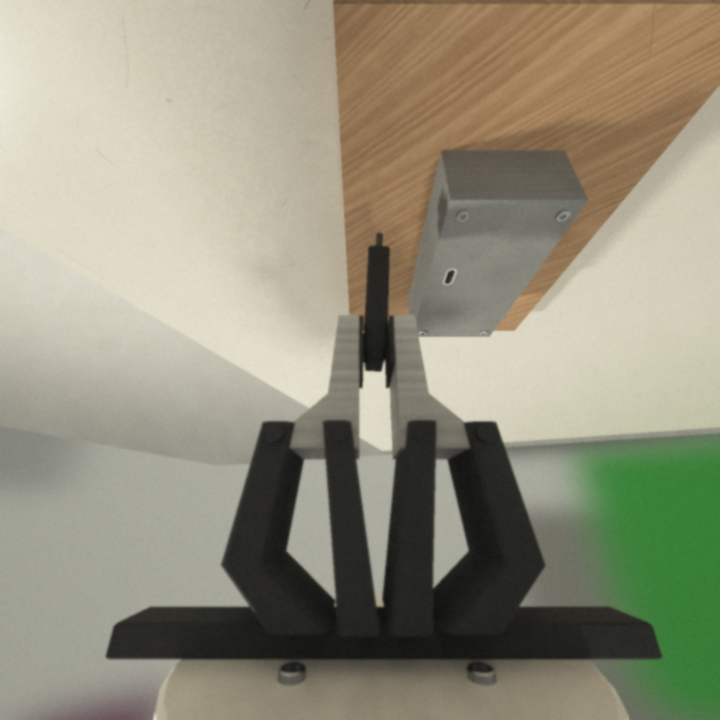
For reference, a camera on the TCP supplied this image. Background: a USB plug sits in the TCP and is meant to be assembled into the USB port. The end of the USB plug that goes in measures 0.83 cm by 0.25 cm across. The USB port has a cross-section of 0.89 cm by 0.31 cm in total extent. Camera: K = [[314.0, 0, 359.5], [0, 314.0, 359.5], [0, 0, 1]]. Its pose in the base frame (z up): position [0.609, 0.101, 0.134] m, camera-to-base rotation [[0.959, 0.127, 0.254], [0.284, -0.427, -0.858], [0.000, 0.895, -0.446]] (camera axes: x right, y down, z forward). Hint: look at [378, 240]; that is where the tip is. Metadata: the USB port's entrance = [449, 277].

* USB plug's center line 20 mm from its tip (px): [377, 288]
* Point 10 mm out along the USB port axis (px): [452, 295]
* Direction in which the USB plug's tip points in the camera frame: [0.05, -0.94, 0.33]
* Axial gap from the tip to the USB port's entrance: 3.3 mm
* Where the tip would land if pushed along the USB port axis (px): [378, 233]
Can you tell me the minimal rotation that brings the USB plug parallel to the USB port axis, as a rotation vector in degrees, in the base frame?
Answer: [-8, 1, 0]
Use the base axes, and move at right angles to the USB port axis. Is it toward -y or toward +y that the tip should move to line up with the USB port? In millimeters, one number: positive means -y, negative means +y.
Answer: 13.3
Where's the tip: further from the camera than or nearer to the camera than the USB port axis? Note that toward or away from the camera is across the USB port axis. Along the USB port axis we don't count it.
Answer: Nearer
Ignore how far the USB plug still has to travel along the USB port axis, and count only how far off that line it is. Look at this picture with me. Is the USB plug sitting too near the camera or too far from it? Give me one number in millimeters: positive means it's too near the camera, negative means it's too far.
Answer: +30.1 mm
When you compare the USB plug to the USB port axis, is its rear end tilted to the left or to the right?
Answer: Left
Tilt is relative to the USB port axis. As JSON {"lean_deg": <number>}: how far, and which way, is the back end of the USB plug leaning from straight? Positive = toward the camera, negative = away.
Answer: {"lean_deg": -7}
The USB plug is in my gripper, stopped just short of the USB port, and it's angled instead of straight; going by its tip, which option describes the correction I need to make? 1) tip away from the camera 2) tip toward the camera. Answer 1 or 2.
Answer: 1
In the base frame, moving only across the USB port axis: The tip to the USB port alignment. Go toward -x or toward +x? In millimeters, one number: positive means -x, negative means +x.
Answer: -37.0
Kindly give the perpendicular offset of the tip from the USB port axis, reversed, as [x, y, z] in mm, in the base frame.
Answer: [37.0, -13.3, 0.0]
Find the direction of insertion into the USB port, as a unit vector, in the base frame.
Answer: [0.00, 0.00, -1.00]
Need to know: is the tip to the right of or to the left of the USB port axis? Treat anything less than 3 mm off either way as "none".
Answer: Left
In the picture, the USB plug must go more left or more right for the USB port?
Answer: More right
